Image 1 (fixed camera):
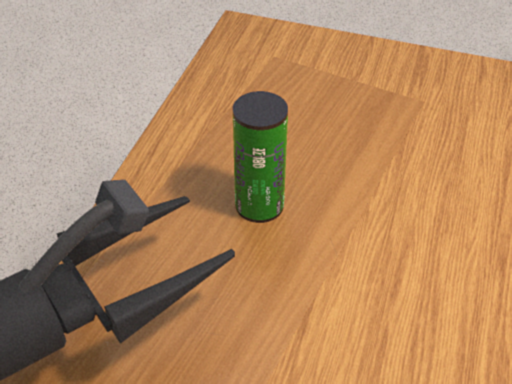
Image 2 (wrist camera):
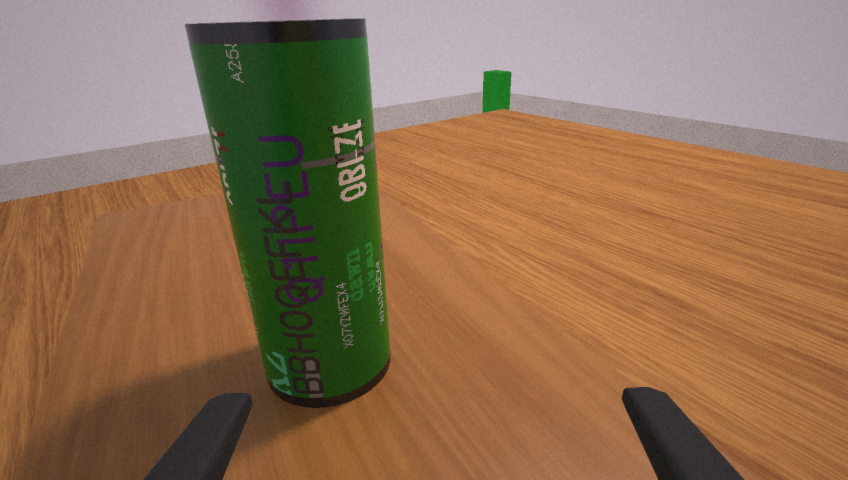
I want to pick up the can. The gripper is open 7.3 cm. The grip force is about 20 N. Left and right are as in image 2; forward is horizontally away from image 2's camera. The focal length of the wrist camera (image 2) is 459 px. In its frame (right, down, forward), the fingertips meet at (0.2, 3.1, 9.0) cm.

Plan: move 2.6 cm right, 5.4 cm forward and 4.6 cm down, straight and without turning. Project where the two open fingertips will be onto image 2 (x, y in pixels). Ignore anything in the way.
(405, 380) and (616, 377)

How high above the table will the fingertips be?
2.1 cm

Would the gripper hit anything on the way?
Yes.
